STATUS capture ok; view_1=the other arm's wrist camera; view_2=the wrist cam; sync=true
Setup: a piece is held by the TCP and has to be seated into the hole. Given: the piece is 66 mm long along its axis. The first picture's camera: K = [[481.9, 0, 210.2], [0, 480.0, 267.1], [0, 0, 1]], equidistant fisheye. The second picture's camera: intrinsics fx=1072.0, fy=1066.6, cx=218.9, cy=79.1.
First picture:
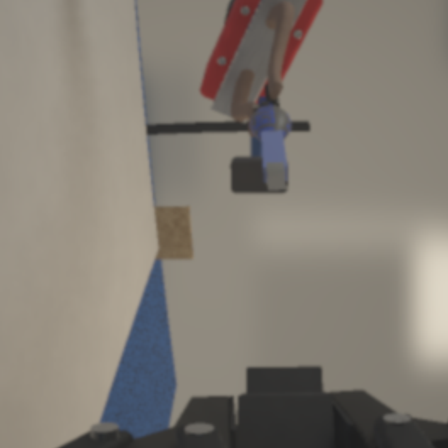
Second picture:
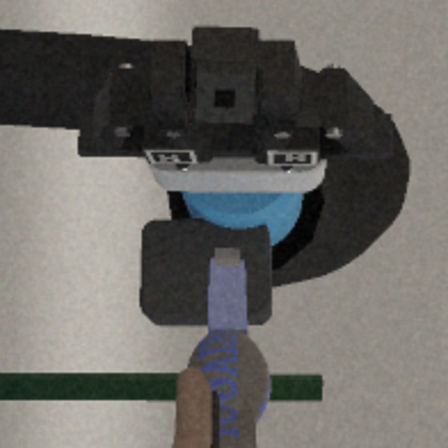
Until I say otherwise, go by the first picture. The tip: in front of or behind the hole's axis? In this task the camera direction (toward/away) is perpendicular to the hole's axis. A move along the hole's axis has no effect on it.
In front
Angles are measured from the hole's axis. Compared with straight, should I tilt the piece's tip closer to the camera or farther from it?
Farther from the camera.
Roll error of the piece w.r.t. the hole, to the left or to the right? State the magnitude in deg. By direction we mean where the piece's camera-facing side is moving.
Hard to tell from this view: probably between 12° left and 21° right. I'd look again from closer, or from another side.
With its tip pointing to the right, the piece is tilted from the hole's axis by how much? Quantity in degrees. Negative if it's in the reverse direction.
1
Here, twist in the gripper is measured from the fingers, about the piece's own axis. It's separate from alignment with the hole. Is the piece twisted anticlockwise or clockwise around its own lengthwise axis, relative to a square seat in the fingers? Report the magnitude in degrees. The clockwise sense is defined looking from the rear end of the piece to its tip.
Hard to tell from this view: probably between 34° clockwise and 1° clockwise. A closer look or another angle would help.
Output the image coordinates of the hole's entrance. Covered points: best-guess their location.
[283, 381]
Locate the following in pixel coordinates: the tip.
[276, 182]
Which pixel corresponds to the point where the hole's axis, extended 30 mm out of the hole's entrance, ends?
[280, 272]
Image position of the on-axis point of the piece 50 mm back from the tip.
[270, 117]
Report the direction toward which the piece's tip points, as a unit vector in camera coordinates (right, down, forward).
[-0.07, 0.65, -0.76]
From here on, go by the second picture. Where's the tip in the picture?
[226, 258]
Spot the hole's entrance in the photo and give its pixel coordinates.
[224, 98]
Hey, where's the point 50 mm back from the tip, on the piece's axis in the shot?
[228, 401]
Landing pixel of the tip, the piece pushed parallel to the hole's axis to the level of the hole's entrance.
[224, 103]
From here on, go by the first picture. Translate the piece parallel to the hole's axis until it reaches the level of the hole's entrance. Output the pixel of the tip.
[283, 379]
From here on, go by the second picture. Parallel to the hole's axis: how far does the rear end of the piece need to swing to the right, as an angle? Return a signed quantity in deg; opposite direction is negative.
0
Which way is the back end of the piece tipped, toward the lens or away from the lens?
Toward the lens
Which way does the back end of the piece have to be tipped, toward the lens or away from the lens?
Away from the lens
